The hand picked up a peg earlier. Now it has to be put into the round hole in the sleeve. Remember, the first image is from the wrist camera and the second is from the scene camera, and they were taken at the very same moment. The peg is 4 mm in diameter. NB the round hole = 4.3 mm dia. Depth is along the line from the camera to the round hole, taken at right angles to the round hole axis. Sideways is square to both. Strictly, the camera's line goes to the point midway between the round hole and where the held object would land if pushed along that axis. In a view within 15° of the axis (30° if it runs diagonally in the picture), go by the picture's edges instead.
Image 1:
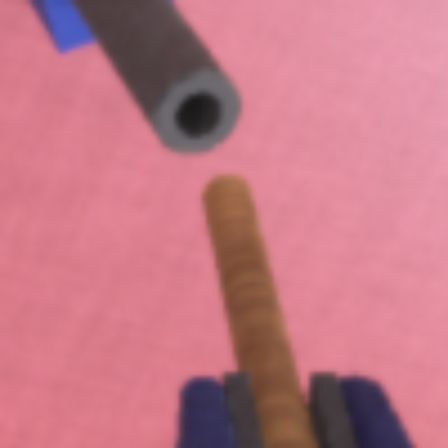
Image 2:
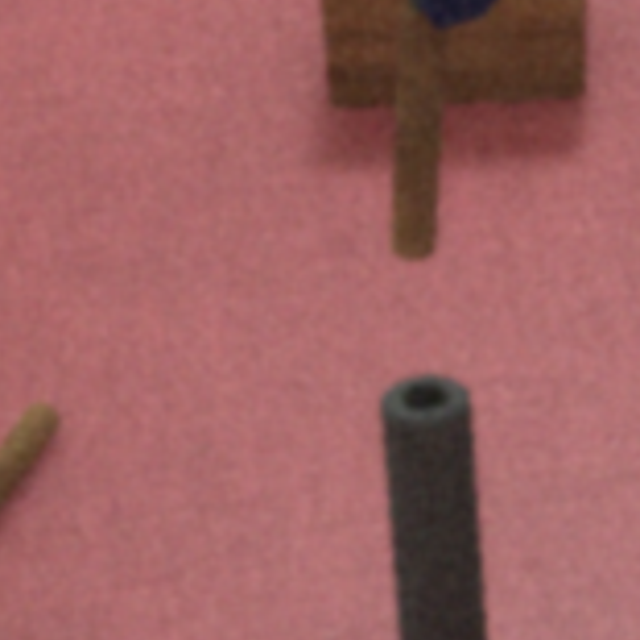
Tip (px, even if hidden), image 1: (226, 193)
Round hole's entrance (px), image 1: (198, 115)
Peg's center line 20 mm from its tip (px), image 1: (258, 331)
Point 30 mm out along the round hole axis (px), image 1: (319, 289)
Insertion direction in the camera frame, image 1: [-0.23, -0.57, 0.79]
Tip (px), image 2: (412, 250)
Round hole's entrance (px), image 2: (425, 396)
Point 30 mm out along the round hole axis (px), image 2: (402, 100)
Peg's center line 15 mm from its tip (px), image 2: (419, 114)
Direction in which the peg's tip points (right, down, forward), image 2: [-0.06, 0.81, 0.58]
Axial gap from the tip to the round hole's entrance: 17.2 mm
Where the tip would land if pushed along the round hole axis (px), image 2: (425, 418)
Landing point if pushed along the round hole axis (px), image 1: (164, 100)
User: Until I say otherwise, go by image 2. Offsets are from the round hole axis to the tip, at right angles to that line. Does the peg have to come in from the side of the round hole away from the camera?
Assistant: No
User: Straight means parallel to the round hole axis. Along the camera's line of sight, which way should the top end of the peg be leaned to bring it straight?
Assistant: Away from the camera
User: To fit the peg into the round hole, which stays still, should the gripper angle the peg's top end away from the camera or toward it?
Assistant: Angle the top end 10.4 degrees away from the camera.
